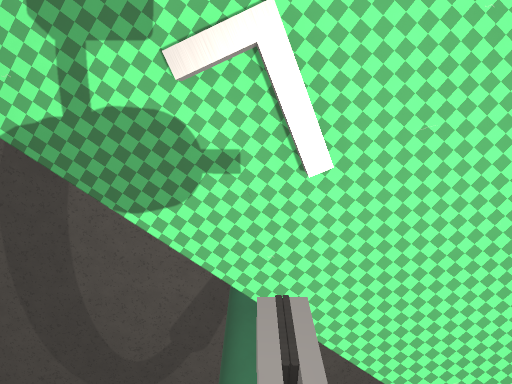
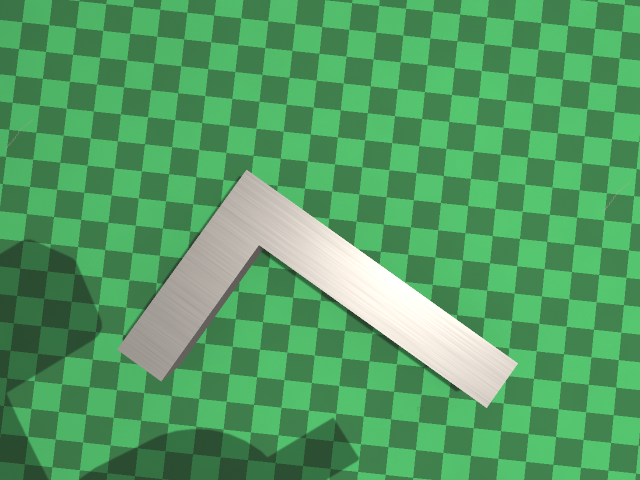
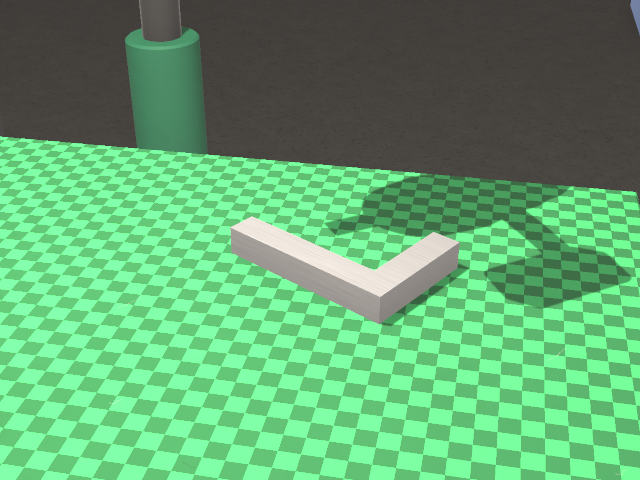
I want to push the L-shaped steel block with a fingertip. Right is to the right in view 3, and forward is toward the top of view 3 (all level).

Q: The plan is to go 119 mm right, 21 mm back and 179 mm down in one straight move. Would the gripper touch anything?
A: No
